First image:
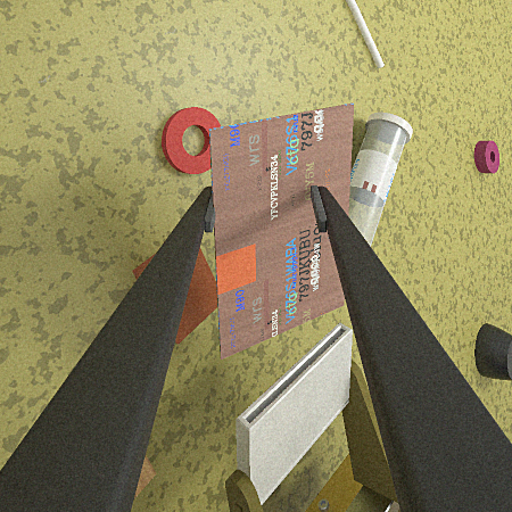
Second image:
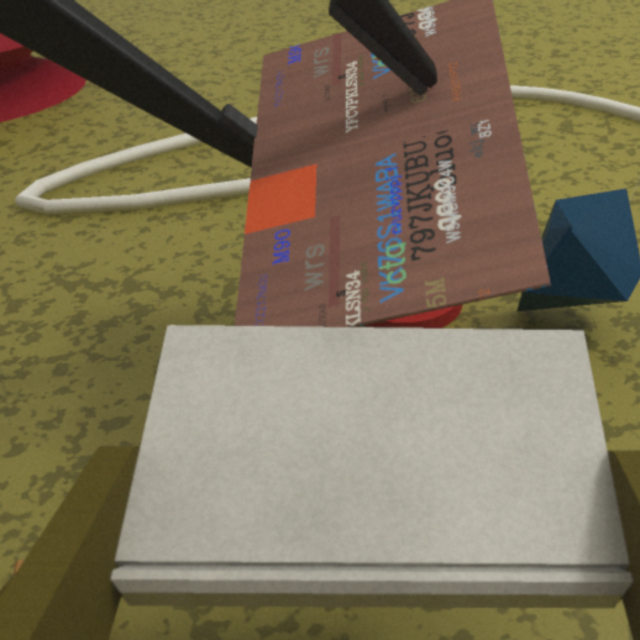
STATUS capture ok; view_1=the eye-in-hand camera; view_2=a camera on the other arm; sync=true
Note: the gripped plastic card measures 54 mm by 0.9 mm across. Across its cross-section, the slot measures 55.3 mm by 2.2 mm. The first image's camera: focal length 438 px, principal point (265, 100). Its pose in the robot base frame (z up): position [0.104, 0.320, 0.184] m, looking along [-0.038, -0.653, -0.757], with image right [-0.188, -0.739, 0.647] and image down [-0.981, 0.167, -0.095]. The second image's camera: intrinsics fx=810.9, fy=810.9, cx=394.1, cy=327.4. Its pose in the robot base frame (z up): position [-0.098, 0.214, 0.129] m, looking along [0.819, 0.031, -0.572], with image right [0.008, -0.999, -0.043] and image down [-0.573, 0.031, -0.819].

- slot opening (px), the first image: (300, 368)
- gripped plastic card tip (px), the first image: (286, 330)
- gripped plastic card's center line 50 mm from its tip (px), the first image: (287, 213)
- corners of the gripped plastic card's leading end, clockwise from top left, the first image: (223, 356), (340, 305), (341, 307), (224, 358)
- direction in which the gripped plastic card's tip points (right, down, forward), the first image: [0.01, 0.96, 0.28]
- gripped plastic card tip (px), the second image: (385, 320)
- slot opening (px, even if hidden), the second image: (376, 339)
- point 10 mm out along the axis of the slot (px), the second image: (377, 288)
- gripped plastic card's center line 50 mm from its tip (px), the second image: (377, 124)
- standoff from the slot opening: 10.7 mm
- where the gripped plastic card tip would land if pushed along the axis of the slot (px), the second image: (385, 373)
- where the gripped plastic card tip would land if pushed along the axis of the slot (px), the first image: (286, 353)

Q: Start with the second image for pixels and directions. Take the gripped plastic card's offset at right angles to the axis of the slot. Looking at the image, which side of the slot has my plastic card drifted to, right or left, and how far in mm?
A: Right, 1.3 mm

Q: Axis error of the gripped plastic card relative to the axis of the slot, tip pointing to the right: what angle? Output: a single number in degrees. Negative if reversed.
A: 2

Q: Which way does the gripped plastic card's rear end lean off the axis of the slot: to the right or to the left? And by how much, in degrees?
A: left, 2°

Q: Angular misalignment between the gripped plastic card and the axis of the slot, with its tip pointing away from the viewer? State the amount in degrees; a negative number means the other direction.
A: 1

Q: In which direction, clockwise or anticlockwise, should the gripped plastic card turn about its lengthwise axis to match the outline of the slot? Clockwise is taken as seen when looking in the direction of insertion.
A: anticlockwise

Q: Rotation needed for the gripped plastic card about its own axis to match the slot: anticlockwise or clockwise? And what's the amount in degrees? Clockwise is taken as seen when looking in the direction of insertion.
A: anticlockwise, 18°

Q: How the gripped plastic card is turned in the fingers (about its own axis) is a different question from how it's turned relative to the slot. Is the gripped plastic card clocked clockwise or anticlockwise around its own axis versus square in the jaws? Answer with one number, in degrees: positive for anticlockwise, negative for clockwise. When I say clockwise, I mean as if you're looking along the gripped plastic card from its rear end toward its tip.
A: 28

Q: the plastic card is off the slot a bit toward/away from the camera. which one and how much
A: away, 8.4 mm

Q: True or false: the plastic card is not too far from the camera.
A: False

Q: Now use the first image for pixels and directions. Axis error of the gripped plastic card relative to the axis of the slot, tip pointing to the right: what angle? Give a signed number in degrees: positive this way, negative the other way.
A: 0

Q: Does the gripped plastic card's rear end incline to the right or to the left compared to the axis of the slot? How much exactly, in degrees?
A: 0°

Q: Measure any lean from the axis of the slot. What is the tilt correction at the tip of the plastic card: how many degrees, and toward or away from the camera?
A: 2° toward the camera

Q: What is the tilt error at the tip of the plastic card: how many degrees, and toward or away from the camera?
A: 2° away from the camera
